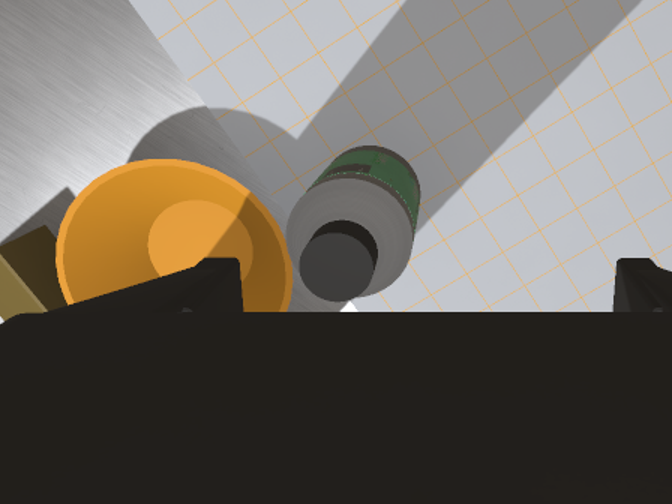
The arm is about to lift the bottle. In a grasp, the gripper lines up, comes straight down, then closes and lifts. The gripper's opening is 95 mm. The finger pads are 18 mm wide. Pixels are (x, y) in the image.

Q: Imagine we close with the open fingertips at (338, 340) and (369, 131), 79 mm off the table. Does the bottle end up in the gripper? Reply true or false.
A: true
